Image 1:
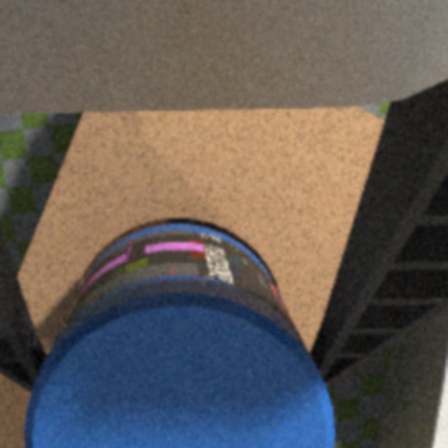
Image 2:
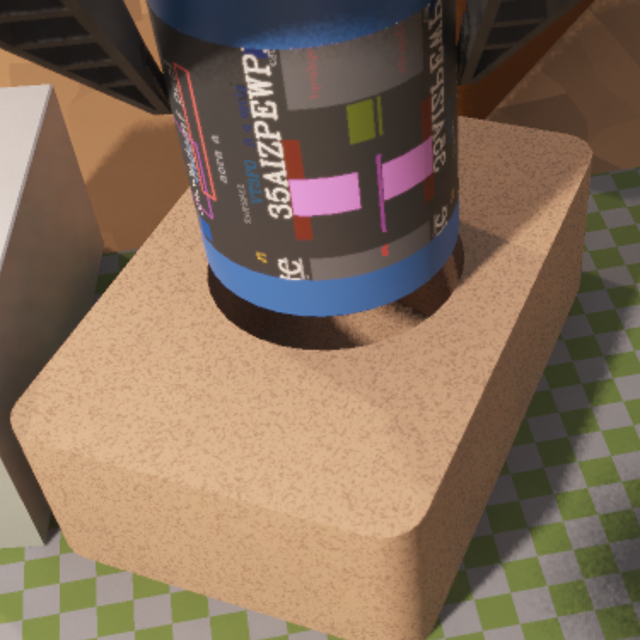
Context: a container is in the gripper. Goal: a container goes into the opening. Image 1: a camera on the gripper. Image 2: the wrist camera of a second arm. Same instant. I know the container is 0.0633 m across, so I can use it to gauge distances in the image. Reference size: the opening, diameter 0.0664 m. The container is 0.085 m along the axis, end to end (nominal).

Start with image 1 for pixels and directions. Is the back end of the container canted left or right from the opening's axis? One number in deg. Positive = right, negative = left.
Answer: 0

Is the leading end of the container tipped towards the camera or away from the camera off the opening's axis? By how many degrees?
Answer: 0°

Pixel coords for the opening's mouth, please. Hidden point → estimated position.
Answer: [177, 325]

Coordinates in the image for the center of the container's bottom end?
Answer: [177, 329]

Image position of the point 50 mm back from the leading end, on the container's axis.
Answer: [178, 387]

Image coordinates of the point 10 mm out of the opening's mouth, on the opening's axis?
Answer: [177, 334]

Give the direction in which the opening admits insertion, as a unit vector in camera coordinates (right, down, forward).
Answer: [0.00, -0.38, 0.93]

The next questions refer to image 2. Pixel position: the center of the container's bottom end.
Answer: [332, 235]

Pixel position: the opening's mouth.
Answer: [335, 260]

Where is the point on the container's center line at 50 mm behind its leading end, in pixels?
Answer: [309, 49]

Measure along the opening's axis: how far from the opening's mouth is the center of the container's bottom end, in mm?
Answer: 9 mm

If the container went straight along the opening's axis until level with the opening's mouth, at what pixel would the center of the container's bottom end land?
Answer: [335, 263]

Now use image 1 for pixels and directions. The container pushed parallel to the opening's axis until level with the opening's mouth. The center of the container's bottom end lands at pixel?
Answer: [177, 321]
